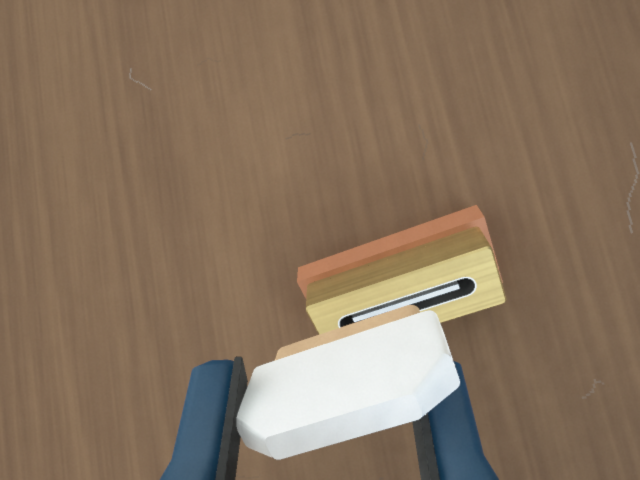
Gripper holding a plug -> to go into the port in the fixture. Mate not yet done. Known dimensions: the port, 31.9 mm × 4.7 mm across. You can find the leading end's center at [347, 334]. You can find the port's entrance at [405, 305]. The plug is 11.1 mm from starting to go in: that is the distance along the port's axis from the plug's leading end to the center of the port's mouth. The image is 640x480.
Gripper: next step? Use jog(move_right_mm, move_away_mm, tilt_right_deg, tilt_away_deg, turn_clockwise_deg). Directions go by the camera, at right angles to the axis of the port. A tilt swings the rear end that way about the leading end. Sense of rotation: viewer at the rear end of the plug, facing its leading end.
jog(13.4, 3.2, 2, 12, 1)
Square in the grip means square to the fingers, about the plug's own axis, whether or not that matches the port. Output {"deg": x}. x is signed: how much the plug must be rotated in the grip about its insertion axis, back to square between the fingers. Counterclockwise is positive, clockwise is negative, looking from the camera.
{"deg": -21}
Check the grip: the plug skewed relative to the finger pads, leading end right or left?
right
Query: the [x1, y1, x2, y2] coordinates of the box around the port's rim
[337, 275, 475, 333]
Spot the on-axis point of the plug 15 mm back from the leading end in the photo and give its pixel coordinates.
[344, 375]
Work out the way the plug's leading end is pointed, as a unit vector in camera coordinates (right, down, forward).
[0.08, -0.30, 0.95]
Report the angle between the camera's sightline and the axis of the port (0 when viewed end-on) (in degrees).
38
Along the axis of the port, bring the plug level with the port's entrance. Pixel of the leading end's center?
[345, 302]
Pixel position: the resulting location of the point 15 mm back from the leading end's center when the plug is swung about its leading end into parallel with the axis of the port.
[350, 389]
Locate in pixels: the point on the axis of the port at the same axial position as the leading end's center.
[413, 337]
